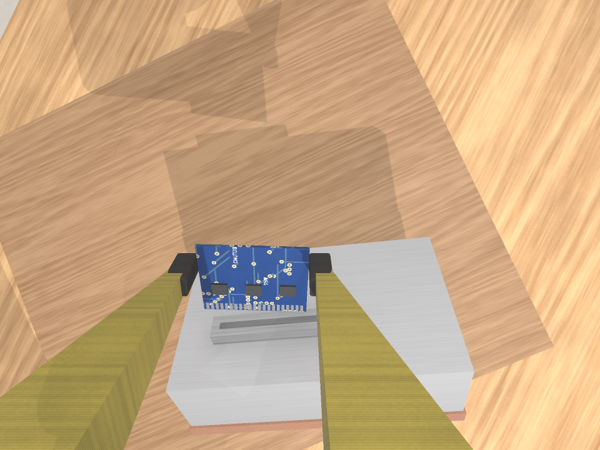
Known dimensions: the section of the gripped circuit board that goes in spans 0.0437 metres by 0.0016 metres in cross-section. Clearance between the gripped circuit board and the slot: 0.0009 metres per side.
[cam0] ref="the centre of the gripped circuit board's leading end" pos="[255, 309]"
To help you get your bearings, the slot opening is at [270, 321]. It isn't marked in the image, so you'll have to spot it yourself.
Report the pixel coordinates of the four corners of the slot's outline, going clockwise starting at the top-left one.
[220, 322], [322, 314], [322, 321], [219, 329]
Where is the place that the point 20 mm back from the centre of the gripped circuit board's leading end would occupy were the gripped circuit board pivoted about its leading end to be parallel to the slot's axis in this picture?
[245, 279]
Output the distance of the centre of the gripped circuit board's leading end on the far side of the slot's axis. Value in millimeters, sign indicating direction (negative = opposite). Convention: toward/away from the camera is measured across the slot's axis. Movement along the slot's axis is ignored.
5
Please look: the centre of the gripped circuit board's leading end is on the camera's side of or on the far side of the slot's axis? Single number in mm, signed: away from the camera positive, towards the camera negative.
5
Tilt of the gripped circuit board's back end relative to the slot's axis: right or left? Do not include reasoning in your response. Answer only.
right
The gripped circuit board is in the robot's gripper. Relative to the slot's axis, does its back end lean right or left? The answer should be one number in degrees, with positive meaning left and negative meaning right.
-11
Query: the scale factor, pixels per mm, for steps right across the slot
2.3
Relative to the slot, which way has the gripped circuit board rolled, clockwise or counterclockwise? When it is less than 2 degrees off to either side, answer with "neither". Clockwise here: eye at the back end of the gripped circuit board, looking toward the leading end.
neither
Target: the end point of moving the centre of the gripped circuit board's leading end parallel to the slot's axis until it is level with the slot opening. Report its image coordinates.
[258, 317]
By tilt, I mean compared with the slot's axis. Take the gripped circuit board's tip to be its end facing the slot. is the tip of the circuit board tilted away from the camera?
no
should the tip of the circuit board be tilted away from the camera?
yes
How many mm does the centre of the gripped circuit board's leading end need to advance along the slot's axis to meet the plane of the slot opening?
6 mm
